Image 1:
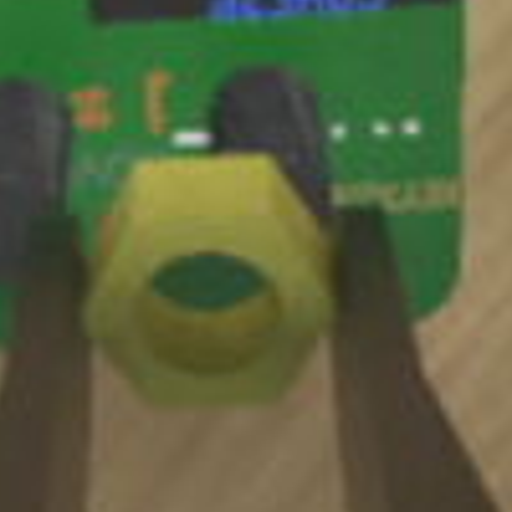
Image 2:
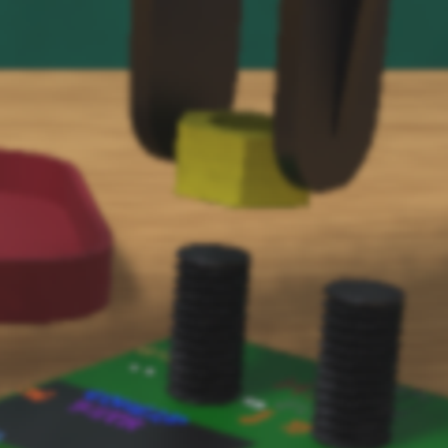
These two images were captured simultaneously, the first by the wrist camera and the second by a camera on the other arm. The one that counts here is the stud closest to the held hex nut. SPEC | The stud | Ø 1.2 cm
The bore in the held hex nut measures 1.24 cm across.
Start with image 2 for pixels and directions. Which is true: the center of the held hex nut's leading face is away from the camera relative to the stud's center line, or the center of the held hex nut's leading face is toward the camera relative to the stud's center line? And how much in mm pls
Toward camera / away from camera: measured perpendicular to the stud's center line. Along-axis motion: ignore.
5.2 mm toward
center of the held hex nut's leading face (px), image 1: [208, 252]
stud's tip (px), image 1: [271, 215]
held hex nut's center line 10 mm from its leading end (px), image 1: [208, 313]
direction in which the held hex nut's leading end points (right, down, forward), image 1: [0.02, -0.51, 0.86]
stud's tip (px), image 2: [213, 252]
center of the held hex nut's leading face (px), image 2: [243, 193]
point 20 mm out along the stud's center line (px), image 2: [223, 120]
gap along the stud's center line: 10.5 mm
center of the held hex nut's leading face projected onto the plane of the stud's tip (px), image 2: [238, 263]
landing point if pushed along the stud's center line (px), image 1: [207, 197]
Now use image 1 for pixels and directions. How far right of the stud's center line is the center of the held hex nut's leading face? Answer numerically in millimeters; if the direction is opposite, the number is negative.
-6.0
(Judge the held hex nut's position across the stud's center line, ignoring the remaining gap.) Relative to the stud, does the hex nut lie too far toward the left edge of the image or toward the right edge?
It lies too far toward the left edge.
